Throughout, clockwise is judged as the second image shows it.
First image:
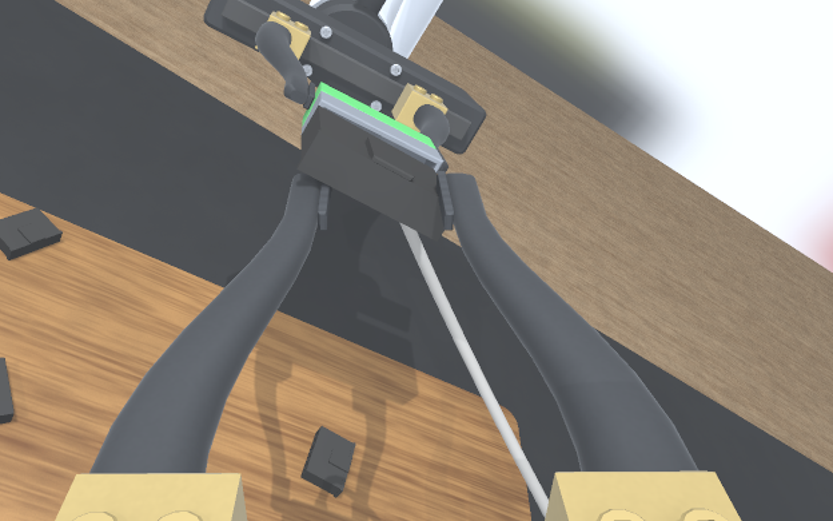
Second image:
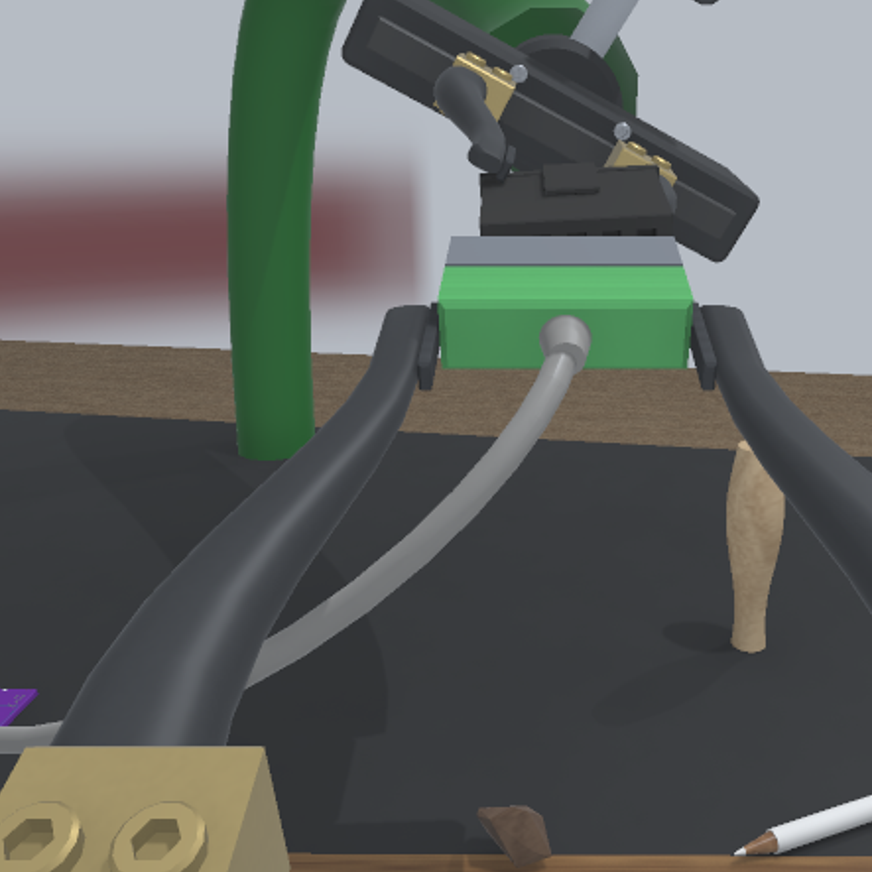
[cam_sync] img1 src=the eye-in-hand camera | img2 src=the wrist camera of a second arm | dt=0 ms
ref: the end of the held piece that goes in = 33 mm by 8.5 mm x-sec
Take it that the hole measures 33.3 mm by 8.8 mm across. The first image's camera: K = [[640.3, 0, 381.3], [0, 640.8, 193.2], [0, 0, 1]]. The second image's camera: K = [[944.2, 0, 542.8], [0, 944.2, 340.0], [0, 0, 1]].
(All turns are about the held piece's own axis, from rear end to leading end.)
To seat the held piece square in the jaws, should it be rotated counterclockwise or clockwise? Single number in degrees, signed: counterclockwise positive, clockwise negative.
-31
